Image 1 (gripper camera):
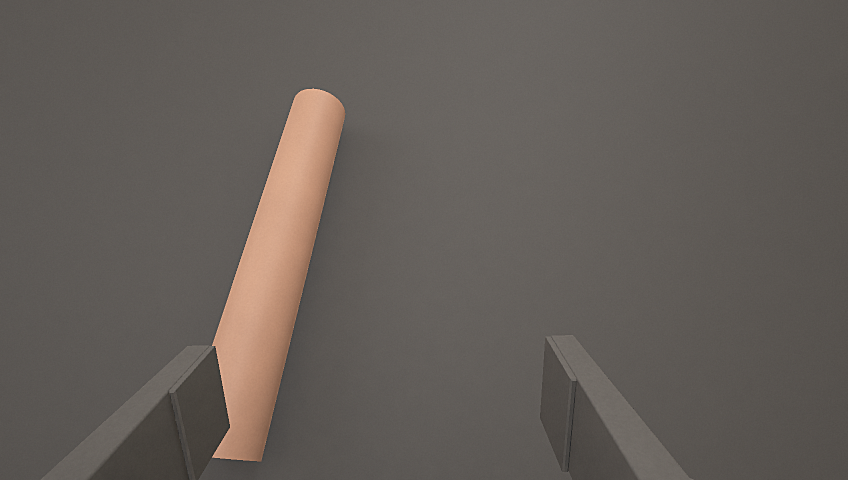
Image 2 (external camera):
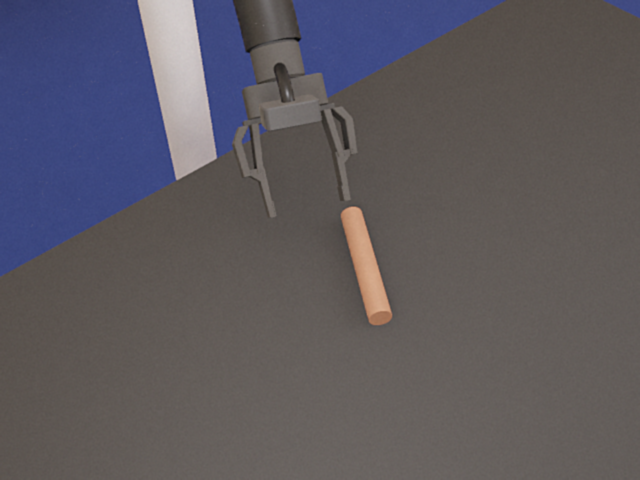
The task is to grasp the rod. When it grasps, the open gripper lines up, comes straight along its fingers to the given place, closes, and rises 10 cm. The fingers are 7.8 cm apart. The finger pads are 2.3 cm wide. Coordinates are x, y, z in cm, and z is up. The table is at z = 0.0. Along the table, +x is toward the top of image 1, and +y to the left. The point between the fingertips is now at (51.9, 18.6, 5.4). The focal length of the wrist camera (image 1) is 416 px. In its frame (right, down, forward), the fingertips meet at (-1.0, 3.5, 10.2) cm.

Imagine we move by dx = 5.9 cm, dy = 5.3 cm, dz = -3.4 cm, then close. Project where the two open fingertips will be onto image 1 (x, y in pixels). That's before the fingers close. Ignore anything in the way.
(159, 241) and (362, 235)

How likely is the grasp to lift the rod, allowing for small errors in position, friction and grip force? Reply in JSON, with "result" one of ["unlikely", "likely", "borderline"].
{"result": "likely"}

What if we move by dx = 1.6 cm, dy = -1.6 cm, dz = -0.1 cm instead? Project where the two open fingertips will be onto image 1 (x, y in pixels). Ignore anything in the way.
(299, 324) and (592, 316)

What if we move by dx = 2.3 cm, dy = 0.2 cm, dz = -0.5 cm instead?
(243, 304) and (519, 296)
